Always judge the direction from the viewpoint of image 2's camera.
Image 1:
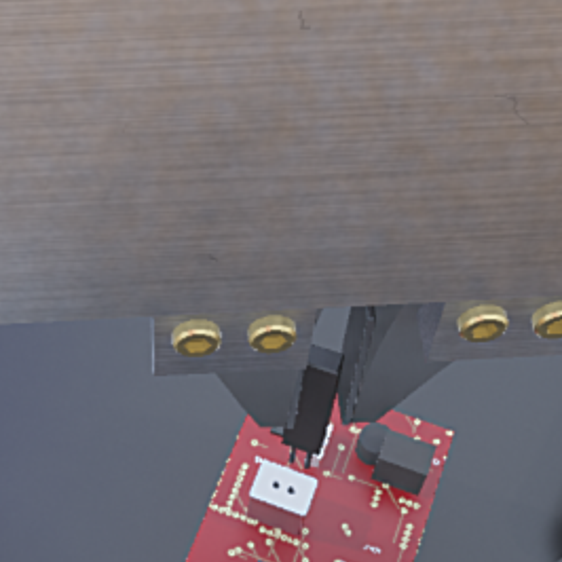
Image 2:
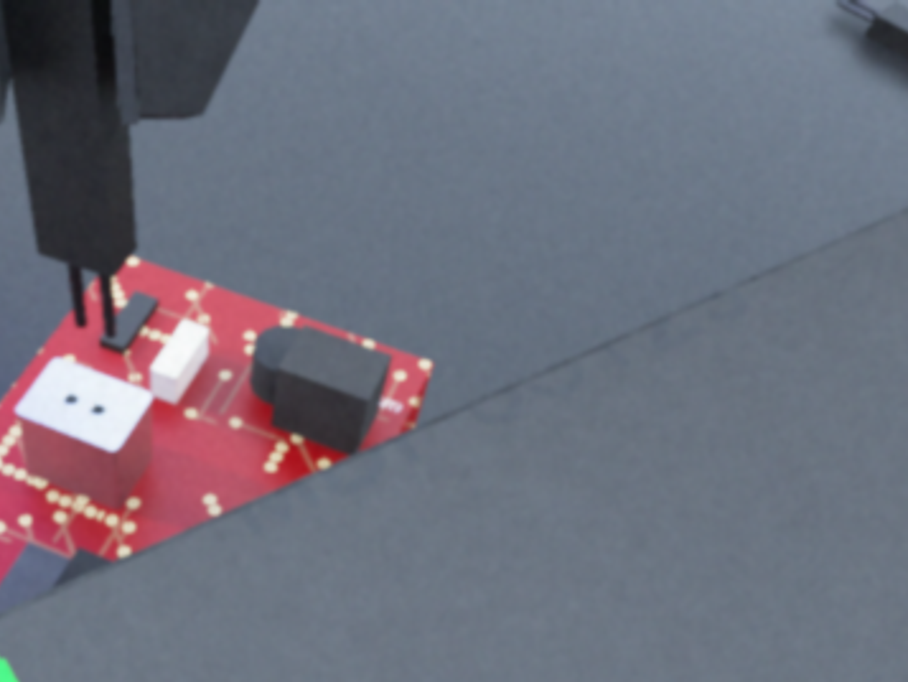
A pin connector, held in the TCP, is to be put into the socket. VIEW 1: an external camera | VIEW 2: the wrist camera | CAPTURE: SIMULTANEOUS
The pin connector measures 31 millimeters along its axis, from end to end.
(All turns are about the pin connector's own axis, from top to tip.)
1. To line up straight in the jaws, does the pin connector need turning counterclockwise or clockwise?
counterclockwise
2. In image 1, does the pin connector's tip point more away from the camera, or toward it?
away
